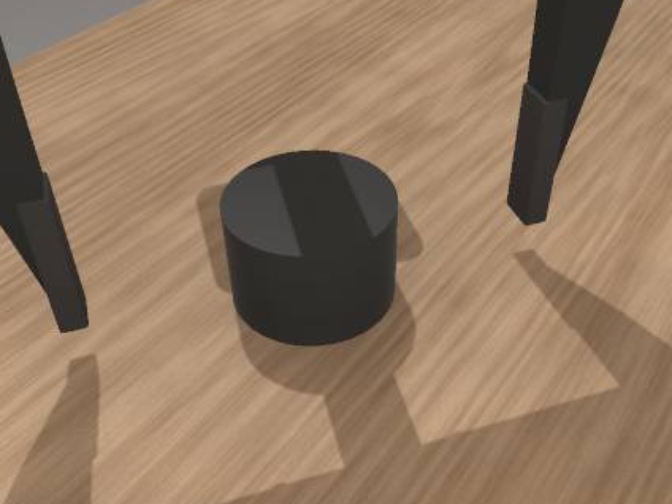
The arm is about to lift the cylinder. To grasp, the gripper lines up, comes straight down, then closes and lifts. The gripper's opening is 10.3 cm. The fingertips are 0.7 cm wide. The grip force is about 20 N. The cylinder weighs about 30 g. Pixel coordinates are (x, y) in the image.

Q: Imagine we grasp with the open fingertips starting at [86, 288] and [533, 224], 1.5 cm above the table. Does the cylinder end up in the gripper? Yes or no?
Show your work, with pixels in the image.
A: Way in: clear.
The fingers overlap it by 1.2 cm from their tips.
Width at the pads: 3.9 cm
Once gripped, the pads press on it about 10° from head-on.
Weight: about 30 g
Center of mass: [311, 244], 0.6 cm horizontally from the middle of where it's gripped
The pads can hold that.
Answer: Yes
